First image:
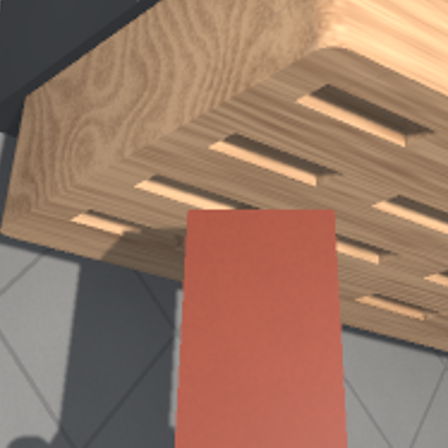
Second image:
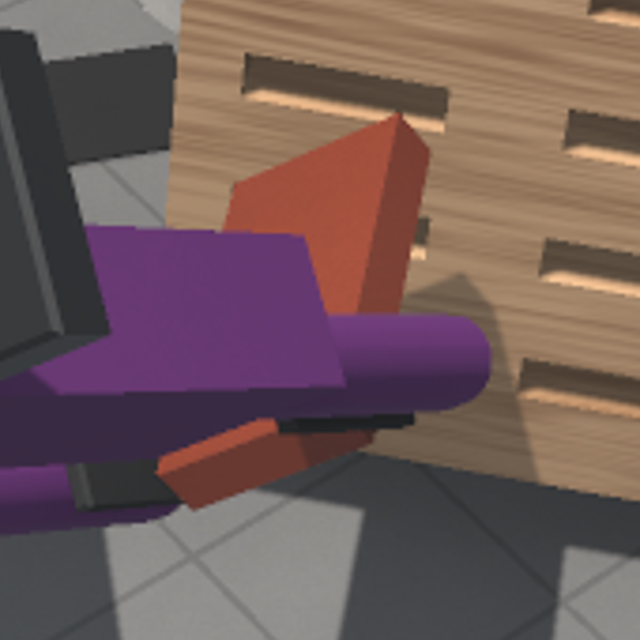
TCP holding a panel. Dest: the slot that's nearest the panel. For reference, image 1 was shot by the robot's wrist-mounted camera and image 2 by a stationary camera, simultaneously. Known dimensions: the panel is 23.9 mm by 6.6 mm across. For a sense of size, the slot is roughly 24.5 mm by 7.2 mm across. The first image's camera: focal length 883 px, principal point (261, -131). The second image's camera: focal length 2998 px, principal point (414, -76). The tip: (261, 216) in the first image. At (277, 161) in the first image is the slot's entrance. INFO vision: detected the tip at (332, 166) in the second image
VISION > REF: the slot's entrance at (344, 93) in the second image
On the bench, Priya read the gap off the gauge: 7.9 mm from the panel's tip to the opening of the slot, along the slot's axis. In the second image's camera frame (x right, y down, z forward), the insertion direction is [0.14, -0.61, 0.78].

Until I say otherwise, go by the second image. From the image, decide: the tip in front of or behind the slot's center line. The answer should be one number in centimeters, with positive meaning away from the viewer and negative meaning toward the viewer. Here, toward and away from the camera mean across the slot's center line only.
0.45

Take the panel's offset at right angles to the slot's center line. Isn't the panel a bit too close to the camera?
No

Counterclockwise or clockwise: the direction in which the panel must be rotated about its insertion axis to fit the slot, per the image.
clockwise

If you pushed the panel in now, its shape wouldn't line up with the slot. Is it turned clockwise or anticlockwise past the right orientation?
It's turned anticlockwise past it.
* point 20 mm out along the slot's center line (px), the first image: (279, 287)
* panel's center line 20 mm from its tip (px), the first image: (261, 350)
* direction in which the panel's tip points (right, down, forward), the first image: [0.00, -0.75, 0.66]
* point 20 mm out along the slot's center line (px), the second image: (317, 209)
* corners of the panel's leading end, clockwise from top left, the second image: (235, 182), (399, 111), (431, 149), (267, 218)
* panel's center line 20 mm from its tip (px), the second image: (304, 286)
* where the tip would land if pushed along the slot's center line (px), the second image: (343, 121)
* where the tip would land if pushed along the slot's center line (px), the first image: (261, 169)
